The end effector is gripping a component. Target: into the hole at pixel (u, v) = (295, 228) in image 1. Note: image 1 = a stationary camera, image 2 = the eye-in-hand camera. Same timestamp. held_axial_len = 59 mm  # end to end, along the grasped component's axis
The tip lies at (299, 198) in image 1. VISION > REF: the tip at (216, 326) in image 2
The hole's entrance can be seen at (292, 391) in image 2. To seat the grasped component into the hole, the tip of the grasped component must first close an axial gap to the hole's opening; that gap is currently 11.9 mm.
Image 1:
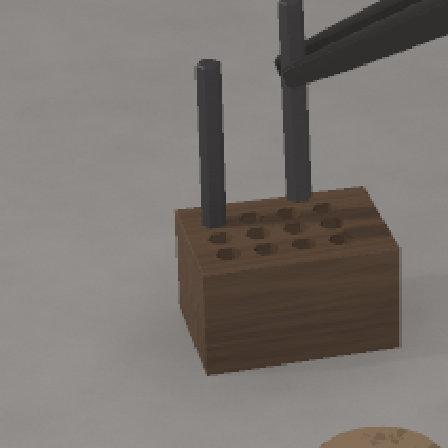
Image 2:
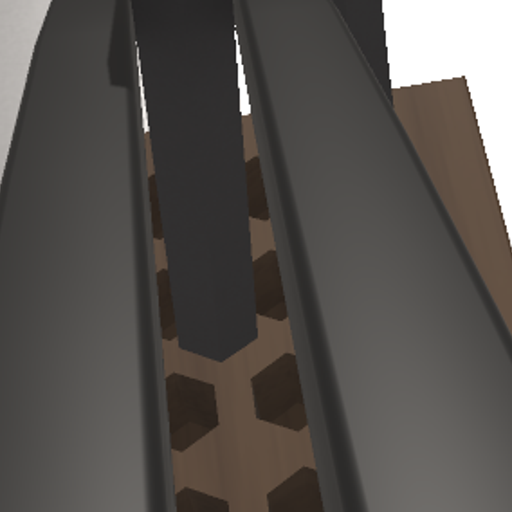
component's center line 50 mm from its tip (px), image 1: (291, 30)
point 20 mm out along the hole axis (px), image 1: (294, 166)
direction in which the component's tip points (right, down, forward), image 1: [0.00, 0.94, 0.35]
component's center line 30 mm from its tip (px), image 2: (190, 78)
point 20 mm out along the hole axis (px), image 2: (262, 257)
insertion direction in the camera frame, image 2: [0.12, 0.66, 0.74]
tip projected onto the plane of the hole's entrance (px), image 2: (236, 402)
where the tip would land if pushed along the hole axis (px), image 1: (300, 235)
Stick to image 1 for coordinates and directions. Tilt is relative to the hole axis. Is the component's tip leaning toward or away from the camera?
It's leaning toward the camera.
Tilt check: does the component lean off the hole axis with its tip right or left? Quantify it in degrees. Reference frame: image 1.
right, 1°
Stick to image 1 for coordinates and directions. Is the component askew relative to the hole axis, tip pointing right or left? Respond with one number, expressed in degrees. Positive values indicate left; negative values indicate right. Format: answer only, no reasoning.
-1
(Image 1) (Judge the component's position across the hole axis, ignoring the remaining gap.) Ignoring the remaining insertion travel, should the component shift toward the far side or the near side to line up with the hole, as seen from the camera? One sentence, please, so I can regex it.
It should shift toward the far side.
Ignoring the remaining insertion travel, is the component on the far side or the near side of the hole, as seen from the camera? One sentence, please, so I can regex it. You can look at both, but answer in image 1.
It is on the near side.
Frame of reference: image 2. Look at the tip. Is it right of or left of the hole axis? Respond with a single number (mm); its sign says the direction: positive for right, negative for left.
-5
